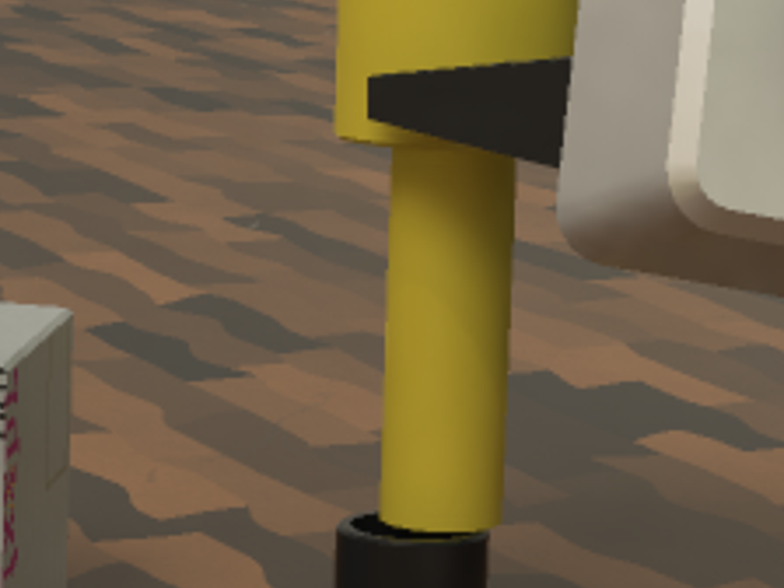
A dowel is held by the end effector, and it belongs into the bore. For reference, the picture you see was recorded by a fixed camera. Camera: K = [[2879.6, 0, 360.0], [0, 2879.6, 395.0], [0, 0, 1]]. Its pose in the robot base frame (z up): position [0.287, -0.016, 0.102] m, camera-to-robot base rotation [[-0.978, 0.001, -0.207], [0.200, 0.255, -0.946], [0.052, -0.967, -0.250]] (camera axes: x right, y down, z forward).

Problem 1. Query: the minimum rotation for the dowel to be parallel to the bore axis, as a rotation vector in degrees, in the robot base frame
[0, 0, 0]
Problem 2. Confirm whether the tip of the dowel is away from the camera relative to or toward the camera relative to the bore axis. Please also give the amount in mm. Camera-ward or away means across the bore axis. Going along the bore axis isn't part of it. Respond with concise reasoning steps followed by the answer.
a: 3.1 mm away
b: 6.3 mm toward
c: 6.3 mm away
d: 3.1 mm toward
Tip at (440, 518), bore at (412, 525)
Gap along the axis ≈ 0.2 mm
Pushed straight in, it lands at (440, 520)
Its miss has a component of 6.5 px away from the camera
Scale that way ≈ 2.09 px/mm
Offset = 6.5 / 2.09 = 3.1 mm
So: a
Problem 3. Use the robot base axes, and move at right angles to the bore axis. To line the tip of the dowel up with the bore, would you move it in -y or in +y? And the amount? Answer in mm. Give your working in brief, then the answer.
Move right ≈ -2.8 mm, along [-0.97, 0.23, 0.02]
Move away from the camera ≈ -3.1 mm, along [-0.23, -0.97, -0.08]
y: -2.8 × 0.23 + -3.1 × -0.97 = 2.4 mm
So: +y, 2.4 mm
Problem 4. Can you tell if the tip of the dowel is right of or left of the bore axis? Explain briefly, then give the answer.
Tip at (440, 518), bore at (412, 525)
Gap along the axis ≈ 0.2 mm
Pushed straight in, it lands at (440, 520)
Its miss has a component of 27.6 px right
Scale that way ≈ 9.75 px/mm
Offset = 27.6 / 9.75 = 2.8 mm
So: Right
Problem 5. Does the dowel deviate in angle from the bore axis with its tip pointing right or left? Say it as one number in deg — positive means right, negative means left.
0
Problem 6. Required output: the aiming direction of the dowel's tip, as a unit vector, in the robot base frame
[0.00, 0.08, -1.00]
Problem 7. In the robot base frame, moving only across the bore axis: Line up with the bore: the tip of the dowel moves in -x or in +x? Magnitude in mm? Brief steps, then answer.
Move right ≈ -2.8 mm, along [-0.97, 0.23, 0.02]
Move away from the camera ≈ -3.1 mm, along [-0.23, -0.97, -0.08]
x: -2.8 × -0.97 + -3.1 × -0.23 = 3.4 mm
So: +x, 3.4 mm
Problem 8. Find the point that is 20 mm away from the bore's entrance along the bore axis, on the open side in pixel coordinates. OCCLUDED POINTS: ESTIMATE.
(420, 331)
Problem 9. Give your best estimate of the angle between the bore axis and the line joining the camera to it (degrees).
78 degrees
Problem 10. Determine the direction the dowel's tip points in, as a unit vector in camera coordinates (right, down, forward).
[-0.03, 0.98, 0.17]
